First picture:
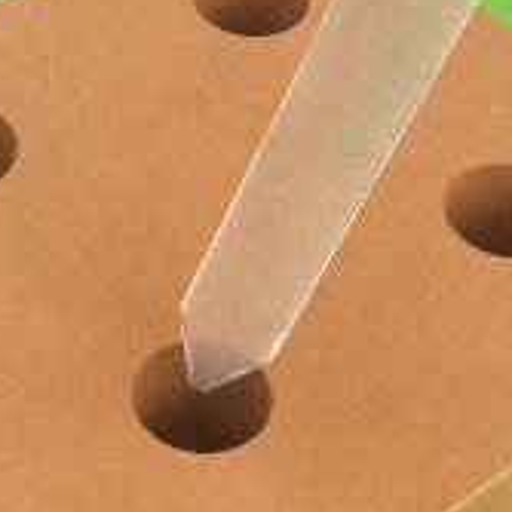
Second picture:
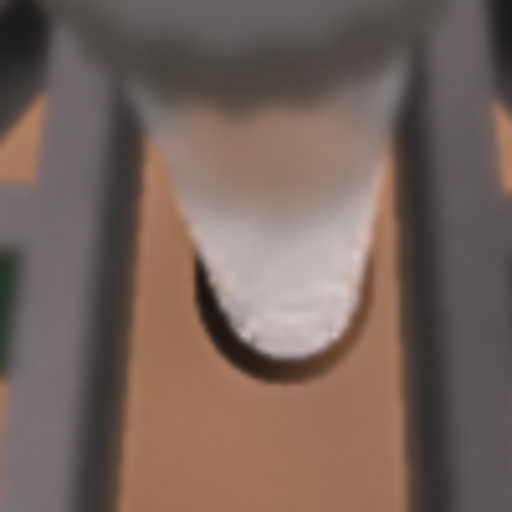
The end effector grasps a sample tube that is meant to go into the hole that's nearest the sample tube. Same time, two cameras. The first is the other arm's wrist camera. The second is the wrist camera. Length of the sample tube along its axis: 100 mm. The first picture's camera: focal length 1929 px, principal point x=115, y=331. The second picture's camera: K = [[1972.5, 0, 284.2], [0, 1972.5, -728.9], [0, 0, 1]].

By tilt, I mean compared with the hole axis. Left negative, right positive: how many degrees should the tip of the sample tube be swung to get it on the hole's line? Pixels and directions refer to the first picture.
14°
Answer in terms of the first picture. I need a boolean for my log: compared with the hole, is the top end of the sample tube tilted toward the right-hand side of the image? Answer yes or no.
yes
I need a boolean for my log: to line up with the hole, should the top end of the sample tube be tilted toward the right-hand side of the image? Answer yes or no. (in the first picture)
no
